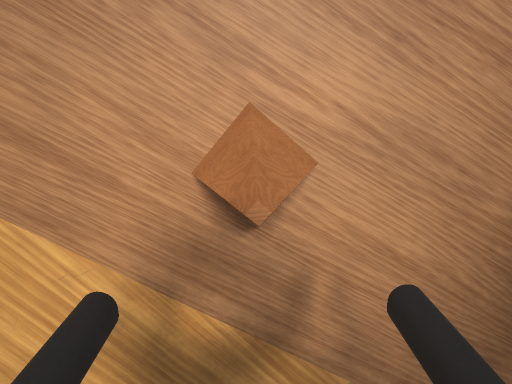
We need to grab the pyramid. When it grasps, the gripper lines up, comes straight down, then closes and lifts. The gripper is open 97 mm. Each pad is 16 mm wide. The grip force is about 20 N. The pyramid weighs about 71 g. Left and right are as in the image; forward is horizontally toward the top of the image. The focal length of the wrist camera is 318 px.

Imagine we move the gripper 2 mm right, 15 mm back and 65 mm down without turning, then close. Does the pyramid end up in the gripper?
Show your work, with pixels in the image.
Open fingertips: (171, 259) and (340, 255)
Their height above the table: 40 mm
Way in: clear.
Between the pads: nothing. They close 12 mm to the side of it.
Answer: No

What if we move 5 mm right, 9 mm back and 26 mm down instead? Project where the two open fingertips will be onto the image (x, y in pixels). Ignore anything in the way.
(156, 289) and (372, 283)

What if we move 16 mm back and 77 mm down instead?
(172, 252) and (331, 249)
